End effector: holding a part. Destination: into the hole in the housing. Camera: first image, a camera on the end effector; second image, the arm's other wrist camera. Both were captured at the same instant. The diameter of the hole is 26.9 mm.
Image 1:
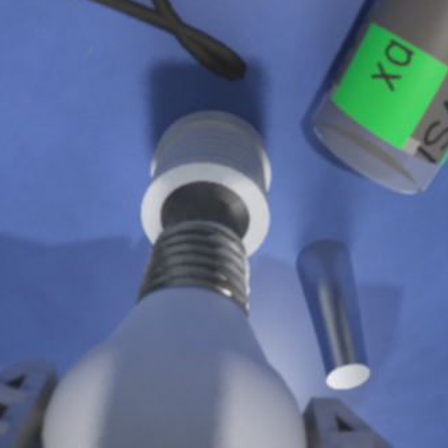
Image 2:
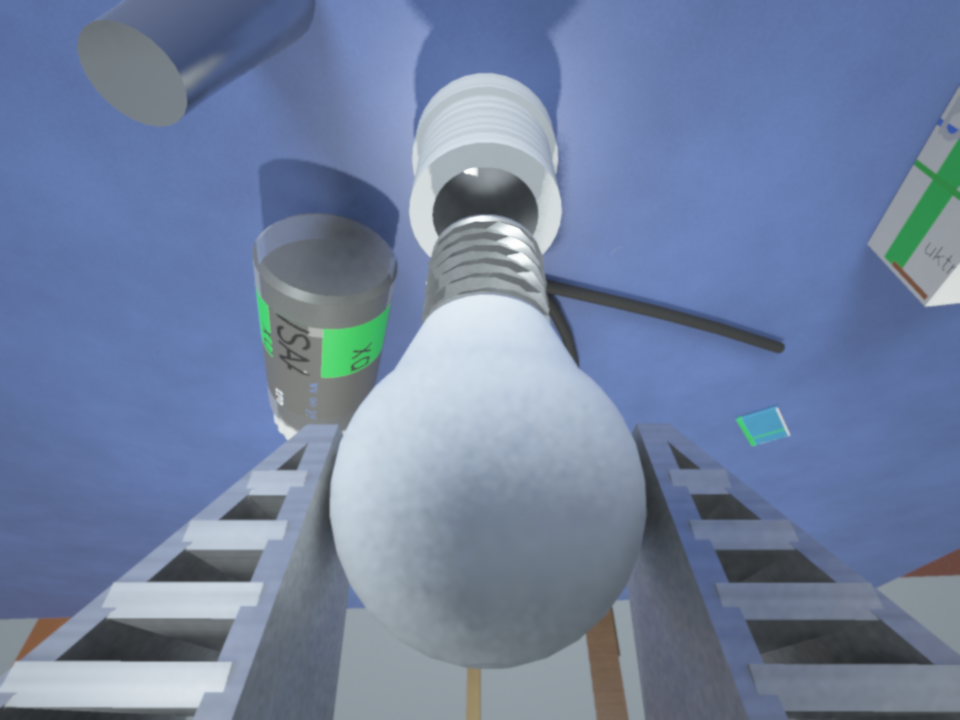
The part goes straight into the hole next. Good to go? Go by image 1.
Yes. It's lined up and straight, so push it straight in.

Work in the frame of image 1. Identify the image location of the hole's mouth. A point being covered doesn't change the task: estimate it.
[204, 220]

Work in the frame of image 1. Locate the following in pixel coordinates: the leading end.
[199, 256]

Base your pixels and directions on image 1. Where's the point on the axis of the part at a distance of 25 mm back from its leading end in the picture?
[190, 326]

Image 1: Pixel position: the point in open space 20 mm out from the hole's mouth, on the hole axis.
[199, 263]

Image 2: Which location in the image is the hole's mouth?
[485, 218]

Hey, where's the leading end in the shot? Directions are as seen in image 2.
[485, 261]

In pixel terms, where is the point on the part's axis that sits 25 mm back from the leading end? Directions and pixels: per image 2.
[486, 342]

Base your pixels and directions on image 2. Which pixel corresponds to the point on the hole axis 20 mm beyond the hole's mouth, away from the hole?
[485, 268]

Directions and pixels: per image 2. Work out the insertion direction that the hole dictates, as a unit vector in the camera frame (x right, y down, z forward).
[0.00, -0.77, 0.64]

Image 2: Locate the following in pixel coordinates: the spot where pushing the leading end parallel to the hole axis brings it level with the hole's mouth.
[485, 219]

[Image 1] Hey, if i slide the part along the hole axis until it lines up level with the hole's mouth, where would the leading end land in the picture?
[204, 219]
